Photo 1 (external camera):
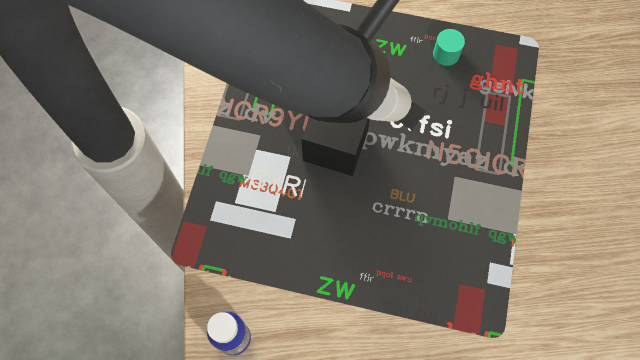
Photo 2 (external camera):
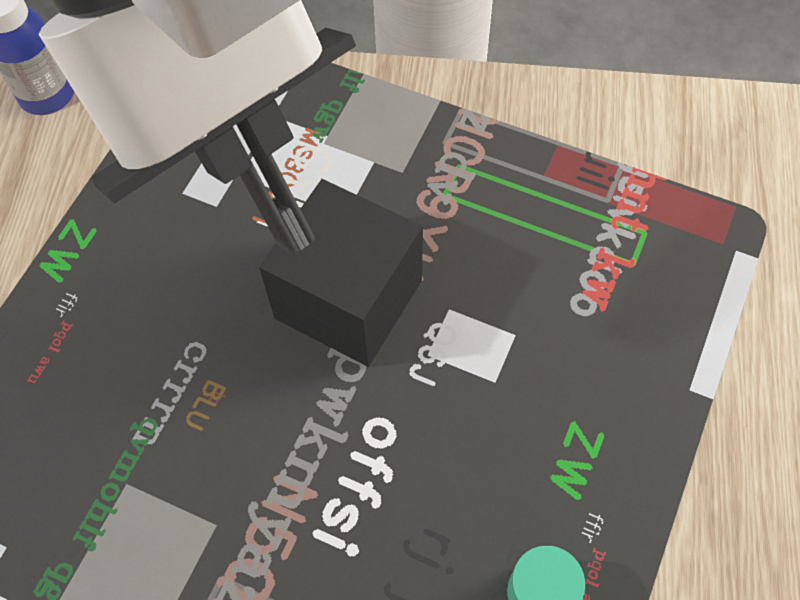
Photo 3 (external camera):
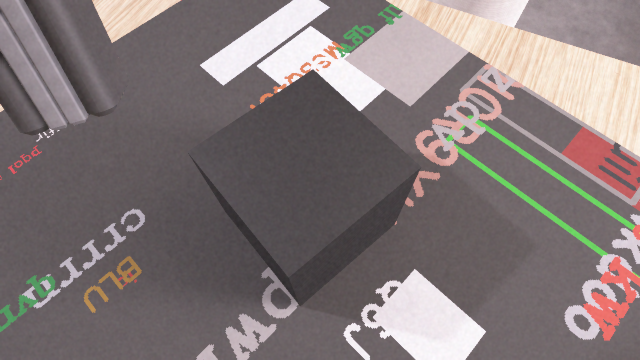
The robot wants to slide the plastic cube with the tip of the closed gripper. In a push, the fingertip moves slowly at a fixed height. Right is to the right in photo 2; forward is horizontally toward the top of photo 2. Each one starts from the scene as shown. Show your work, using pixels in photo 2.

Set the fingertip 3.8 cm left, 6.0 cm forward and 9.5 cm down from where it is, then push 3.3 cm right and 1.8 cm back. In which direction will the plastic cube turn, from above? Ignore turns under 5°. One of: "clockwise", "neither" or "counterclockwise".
Center of mass: [345, 274]
Path: [251, 233] to [308, 261]
Looking along the push, its line passes 1.2 cm right of the center of mass.
Pushing on the right turns it counterclockwise.
Answer: counterclockwise

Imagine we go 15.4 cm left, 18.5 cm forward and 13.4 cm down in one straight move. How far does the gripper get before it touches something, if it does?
Path of the gripper's tip: [296, 242] to [95, 98]
Height above the table: 14.7 cm to 1.3 cm
After 24.1 cm, the body of the gripper hits the bottle at [8, 13].
Answer: About 24.1 cm

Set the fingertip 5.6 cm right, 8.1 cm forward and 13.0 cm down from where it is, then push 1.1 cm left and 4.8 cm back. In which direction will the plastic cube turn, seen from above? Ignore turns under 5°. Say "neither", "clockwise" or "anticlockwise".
Center of mass: [345, 274]
Path: [421, 232] to [403, 303]
Looking along the push, its line passes 3.4 cm left of the center of mass.
Pushing on the left turns it clockwise.
Answer: clockwise

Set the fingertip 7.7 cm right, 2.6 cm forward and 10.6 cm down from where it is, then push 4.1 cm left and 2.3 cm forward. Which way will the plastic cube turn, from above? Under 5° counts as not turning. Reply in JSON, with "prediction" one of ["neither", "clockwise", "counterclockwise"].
Center of mass: [345, 274]
Path: [460, 296] to [386, 260]
Looking along the push, its line passes 1.5 cm right of the center of mass.
Pushing on the right turns it counterclockwise.
Answer: {"prediction": "counterclockwise"}

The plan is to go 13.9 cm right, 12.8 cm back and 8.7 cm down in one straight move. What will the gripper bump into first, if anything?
Path of the gripper's tip: [296, 242] to [605, 576]
Height above the table: 14.7 cm to 6.1 cm
Nothing is in the way.
Answer: Nothing
